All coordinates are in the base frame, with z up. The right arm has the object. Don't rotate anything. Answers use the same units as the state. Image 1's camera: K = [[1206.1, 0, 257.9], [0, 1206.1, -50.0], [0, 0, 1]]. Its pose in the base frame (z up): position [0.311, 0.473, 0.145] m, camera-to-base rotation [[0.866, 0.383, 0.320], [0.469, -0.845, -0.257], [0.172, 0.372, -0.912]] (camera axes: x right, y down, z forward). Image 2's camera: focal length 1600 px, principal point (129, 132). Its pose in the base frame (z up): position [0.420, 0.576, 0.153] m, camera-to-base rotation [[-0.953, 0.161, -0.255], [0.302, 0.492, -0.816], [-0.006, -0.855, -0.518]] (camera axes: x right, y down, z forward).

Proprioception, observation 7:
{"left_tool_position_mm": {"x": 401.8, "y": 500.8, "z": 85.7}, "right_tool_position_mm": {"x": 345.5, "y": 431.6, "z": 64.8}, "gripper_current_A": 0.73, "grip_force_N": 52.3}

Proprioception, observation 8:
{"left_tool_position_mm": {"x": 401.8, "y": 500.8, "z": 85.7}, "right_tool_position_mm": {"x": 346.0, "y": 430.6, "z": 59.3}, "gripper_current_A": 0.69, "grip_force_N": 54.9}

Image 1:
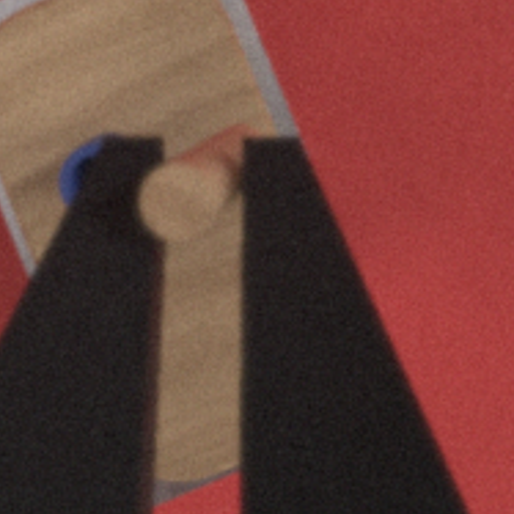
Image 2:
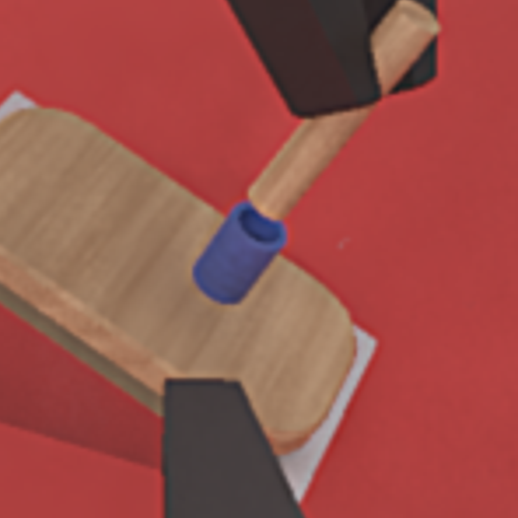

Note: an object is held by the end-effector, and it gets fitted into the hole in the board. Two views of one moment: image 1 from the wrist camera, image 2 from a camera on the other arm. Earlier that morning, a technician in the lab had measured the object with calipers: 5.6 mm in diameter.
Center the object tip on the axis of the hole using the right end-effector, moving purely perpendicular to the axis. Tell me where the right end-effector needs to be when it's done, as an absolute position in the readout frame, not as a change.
{"x": 333.7, "y": 418.3, "z": 58.7}

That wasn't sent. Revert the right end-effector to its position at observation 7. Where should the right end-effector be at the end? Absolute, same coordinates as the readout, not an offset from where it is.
{"x": 345.5, "y": 431.6, "z": 64.8}

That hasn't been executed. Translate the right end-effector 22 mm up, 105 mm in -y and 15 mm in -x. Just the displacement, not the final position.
{"x": -15.0, "y": -105.0, "z": 22.0}
